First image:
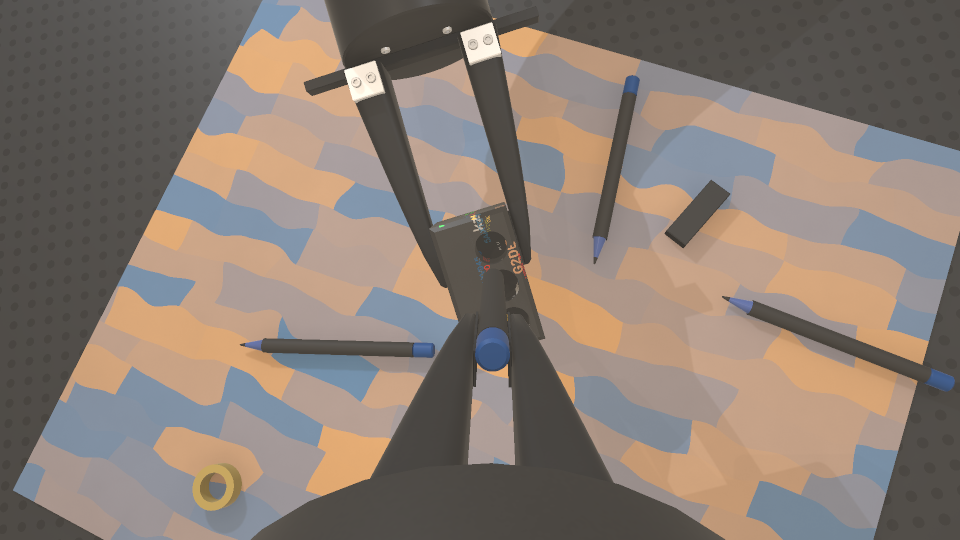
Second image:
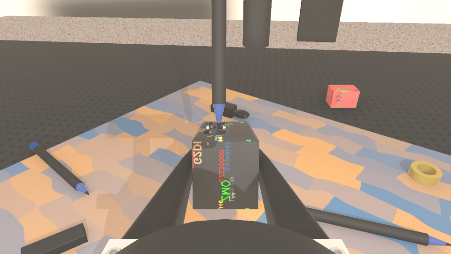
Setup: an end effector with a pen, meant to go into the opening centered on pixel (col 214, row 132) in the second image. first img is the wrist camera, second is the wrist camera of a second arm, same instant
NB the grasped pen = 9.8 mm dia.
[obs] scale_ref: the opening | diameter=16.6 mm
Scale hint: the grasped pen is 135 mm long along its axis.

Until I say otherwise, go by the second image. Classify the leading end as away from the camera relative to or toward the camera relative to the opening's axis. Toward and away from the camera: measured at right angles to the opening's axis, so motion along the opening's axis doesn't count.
away

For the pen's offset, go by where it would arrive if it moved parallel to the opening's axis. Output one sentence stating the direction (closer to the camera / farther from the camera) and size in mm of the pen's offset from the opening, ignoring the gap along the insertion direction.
The pen is 12 mm farther from the camera.

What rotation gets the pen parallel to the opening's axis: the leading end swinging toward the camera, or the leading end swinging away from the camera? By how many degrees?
away, 1°

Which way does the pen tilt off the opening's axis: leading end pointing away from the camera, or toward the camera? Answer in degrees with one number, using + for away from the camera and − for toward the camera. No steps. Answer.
-1

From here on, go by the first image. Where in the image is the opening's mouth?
(491, 247)

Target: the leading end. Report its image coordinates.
(493, 272)

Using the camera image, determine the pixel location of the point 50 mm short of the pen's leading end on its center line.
(493, 292)

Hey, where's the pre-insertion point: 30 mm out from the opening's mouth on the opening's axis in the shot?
(490, 255)

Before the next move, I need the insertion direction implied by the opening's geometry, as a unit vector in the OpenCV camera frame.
[0.02, -0.16, 0.99]

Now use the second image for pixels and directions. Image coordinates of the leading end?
(218, 129)

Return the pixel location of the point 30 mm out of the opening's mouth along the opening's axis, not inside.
(214, 86)

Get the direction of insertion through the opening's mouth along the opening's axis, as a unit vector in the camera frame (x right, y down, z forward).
[0.00, 0.99, 0.16]

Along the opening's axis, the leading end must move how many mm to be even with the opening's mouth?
0 mm

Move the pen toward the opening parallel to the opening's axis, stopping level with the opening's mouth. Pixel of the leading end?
(218, 129)

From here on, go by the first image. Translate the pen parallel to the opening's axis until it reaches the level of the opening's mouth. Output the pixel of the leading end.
(493, 272)

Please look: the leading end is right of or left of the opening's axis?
right

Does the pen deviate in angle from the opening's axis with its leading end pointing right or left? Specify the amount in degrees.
0°

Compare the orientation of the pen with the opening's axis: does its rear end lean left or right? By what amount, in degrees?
0°

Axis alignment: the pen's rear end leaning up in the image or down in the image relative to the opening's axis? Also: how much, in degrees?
down, 1°

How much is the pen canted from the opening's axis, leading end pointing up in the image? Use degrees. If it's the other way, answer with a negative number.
1
